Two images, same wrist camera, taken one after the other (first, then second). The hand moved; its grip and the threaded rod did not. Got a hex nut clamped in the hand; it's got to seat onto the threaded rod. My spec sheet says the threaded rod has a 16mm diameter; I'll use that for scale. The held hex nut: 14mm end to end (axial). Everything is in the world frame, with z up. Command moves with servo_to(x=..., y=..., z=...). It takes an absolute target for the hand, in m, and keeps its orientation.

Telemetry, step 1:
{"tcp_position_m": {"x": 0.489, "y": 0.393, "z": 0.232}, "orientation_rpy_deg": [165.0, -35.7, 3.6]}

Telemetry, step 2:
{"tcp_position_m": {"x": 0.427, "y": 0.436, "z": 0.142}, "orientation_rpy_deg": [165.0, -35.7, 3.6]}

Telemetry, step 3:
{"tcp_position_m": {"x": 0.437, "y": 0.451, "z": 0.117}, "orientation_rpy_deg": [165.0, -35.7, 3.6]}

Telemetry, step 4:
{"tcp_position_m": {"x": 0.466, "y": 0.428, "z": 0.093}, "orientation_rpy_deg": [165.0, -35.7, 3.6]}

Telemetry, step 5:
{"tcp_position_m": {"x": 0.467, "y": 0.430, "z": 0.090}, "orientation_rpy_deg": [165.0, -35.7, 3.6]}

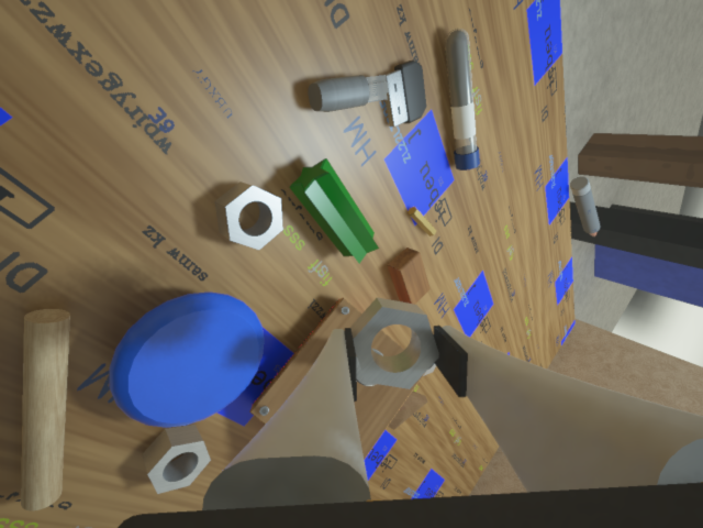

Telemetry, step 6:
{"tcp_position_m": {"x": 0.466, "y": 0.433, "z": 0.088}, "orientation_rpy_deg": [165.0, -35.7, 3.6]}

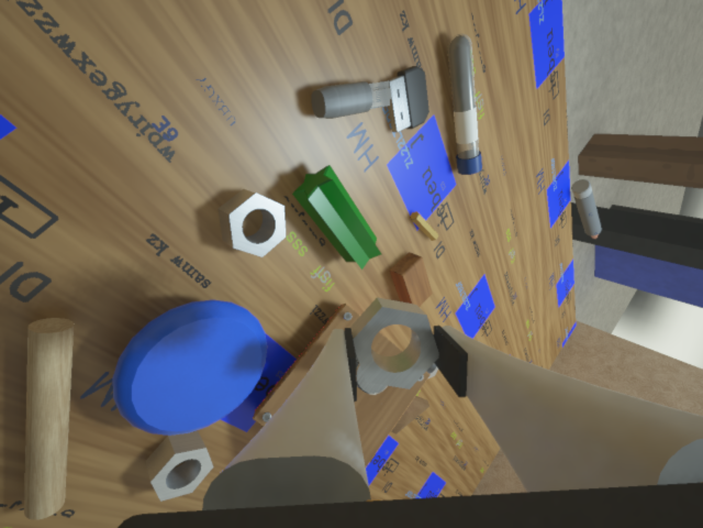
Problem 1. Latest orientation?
[165.0, -35.7, 3.6]
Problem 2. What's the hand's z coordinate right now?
0.088
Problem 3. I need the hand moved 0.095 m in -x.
servo_to(x=0.371, y=0.433, z=0.088)
